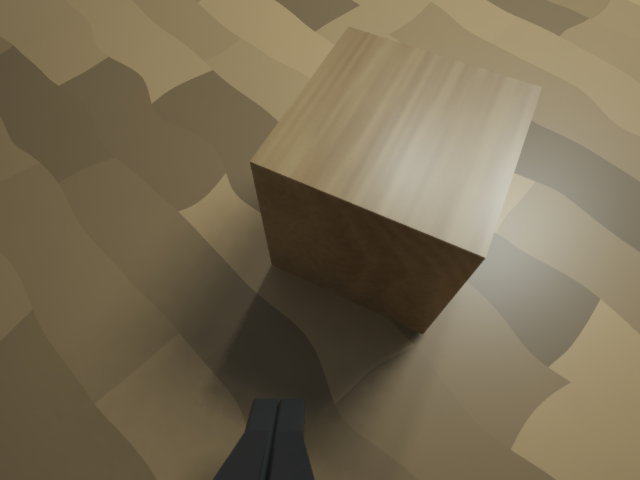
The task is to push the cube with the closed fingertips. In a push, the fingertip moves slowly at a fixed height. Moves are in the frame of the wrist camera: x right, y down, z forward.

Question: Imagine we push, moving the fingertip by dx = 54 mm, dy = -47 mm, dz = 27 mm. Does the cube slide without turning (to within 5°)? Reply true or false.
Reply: false

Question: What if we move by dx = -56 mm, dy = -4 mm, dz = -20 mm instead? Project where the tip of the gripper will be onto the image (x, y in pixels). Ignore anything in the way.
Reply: (24, 431)

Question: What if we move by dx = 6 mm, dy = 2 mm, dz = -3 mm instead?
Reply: (300, 424)
